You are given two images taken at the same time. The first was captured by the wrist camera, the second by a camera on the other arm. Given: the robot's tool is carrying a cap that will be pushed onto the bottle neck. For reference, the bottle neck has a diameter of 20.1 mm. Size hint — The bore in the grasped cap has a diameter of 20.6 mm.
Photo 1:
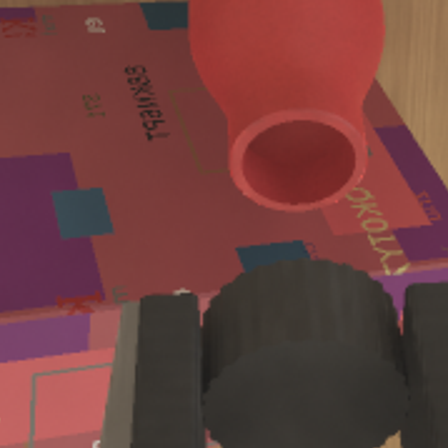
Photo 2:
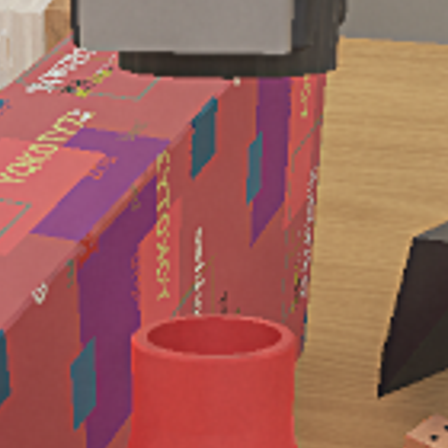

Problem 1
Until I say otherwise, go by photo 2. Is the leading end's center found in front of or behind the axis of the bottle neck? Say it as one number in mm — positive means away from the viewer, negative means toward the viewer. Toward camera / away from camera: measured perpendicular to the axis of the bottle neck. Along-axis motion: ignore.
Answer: +2

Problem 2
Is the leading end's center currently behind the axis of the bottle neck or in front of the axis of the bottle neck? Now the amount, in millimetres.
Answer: 2 mm behind
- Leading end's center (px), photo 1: [299, 326]
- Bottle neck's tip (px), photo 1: [298, 163]
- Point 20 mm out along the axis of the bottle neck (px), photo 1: [308, 270]
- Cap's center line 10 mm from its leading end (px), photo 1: [305, 395]
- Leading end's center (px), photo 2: [227, 67]
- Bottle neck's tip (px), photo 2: [213, 335]
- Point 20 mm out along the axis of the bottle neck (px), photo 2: [216, 160]
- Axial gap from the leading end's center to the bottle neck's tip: 30 mm
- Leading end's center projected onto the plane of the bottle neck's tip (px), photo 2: [222, 331]
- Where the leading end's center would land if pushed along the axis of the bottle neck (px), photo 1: [286, 160]
